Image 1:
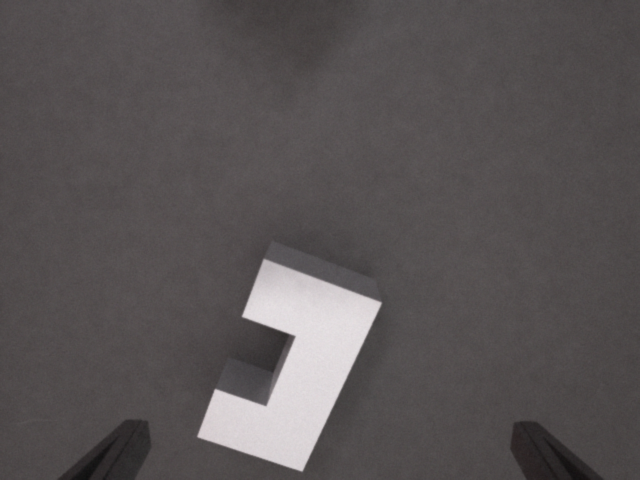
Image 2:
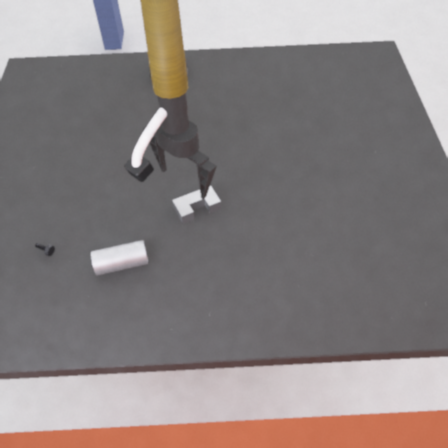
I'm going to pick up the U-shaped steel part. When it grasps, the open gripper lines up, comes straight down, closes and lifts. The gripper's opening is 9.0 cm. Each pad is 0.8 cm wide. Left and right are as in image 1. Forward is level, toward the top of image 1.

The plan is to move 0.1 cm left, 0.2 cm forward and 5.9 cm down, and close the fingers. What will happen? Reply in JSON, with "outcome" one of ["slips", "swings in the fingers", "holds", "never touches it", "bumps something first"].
{"outcome": "holds"}

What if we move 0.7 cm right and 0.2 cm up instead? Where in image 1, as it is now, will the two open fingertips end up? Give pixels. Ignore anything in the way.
(177, 437) and (544, 439)

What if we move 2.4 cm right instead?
(246, 435) and (611, 437)
